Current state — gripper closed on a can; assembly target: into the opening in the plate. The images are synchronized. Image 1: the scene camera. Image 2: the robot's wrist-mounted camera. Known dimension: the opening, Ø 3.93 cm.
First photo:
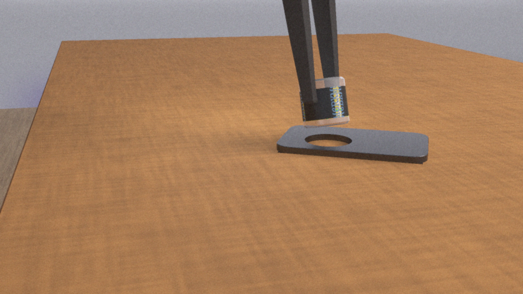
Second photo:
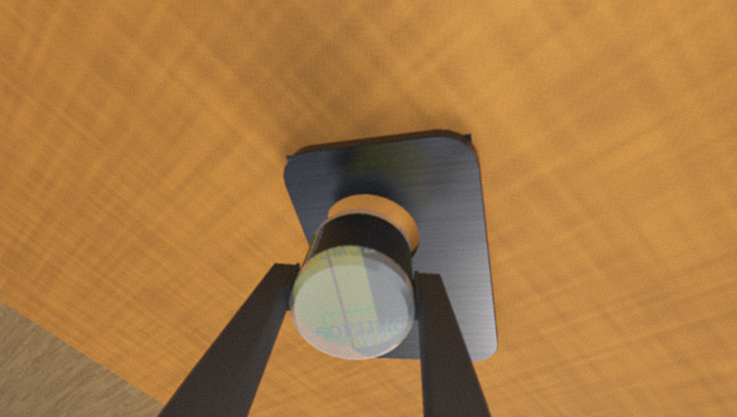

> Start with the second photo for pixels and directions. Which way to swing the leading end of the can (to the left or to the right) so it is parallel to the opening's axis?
right
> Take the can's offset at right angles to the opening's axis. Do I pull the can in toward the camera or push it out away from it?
Push it out away from the camera, 1.0 mm.
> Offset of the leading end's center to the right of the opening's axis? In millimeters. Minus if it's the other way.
-1.5
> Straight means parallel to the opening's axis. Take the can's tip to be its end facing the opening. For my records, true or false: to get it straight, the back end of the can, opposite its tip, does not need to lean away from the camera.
False
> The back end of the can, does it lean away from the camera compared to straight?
No
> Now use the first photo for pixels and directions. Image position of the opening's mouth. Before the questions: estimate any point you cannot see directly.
(328, 140)
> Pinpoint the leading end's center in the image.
(326, 125)
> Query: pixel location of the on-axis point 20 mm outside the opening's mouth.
(329, 116)
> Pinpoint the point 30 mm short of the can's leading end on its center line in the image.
(322, 89)
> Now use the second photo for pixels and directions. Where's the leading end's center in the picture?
(361, 252)
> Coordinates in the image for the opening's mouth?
(370, 235)
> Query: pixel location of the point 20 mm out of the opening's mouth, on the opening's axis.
(359, 269)
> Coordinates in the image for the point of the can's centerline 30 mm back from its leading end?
(353, 298)
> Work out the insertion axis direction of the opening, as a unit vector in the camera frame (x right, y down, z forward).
[0.21, -0.58, 0.79]
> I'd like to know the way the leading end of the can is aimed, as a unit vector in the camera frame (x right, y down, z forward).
[0.07, -0.39, 0.92]
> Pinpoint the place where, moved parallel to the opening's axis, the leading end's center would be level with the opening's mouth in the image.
(368, 232)
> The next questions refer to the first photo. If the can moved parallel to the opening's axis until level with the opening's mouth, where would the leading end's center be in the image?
(326, 140)
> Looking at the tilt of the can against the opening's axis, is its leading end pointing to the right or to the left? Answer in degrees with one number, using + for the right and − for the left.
+9
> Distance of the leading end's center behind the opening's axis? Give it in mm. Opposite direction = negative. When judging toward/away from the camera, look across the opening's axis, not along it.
-0.6
